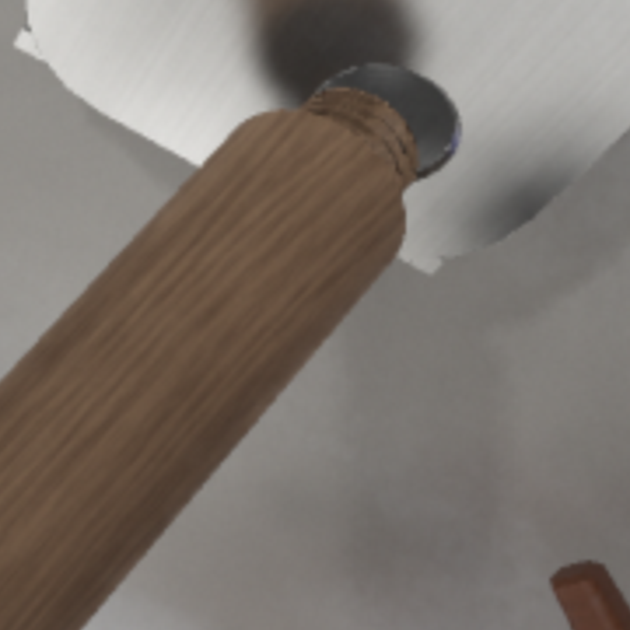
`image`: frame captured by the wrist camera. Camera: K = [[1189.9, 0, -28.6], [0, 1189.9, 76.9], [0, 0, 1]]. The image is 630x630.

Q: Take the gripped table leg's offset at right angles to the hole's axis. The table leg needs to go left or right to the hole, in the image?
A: Right
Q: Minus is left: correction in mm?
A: 2.6 mm
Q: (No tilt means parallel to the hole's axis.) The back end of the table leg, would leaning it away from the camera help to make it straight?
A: Yes
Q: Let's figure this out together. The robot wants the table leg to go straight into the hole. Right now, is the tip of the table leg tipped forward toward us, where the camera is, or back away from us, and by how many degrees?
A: Back away from us, 4 degrees.
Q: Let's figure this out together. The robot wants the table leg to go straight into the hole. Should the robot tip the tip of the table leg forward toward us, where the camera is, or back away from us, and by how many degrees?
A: Forward toward us, 4 degrees.
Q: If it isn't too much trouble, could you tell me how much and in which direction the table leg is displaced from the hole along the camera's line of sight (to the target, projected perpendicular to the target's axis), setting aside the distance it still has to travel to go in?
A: 1.1 mm away from the camera
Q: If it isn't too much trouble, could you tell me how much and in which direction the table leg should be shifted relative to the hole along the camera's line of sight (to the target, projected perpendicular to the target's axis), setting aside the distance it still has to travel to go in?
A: 1.1 mm toward the camera
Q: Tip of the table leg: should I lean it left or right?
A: Left.
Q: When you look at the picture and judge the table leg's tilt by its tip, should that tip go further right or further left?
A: The tip should go further left.
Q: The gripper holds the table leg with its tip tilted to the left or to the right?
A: The tip is tilted to the right.
